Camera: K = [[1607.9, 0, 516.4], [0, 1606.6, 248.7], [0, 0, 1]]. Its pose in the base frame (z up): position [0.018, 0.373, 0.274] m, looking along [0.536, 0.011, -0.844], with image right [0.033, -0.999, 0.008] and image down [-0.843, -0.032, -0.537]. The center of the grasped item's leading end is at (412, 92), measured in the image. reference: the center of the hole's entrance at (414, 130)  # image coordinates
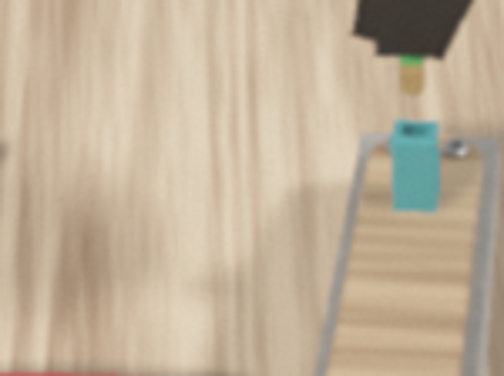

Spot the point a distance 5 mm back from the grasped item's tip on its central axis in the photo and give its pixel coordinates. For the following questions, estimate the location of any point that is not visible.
(411, 67)
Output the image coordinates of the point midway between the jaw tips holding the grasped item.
(402, 20)
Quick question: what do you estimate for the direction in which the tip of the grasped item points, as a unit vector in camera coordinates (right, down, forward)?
[-0.03, 0.81, 0.58]
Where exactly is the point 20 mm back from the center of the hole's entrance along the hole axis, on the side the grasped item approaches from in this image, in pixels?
(412, 37)
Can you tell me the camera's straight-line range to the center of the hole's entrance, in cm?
29.0 cm
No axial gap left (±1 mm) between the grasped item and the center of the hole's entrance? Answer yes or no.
No
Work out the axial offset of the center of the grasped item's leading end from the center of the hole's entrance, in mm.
7.3
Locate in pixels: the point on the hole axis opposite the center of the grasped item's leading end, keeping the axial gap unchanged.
(413, 97)
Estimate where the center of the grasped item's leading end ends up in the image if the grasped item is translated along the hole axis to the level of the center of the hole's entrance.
(413, 124)
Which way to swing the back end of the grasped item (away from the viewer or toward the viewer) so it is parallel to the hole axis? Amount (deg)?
Can't tell exactly from this view: probably between 25 degrees toward and 5 degrees away. A closer look or another angle would help.
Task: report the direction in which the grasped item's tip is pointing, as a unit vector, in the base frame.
[-0.37, 0.01, -0.93]
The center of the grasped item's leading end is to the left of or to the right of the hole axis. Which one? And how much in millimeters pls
0.3 mm left
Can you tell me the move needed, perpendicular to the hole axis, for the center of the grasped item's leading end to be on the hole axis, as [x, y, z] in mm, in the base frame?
[-1.4, -0.4, 0.4]
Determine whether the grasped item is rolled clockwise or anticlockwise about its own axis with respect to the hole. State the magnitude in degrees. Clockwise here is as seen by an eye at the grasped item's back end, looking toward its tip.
Unclear from this view: somewhere between 26 degrees clockwise and 28 degrees anticlockwise. A closer look or another angle would help.
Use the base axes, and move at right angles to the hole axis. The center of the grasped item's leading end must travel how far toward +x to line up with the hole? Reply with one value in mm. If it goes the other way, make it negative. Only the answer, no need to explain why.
-1.4
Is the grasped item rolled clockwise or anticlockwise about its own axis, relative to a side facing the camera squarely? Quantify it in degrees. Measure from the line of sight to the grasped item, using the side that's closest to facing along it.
Can't tell exactly from this view: somewhere between 18 degrees clockwise and 35 degrees anticlockwise. I'd look again from closer, or from another side.
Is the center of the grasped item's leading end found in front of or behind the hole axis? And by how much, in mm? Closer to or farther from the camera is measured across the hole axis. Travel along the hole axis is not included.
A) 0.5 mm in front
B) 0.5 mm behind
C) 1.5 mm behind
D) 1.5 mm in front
C
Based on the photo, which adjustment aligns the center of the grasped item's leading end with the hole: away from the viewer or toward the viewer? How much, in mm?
1.5 mm toward
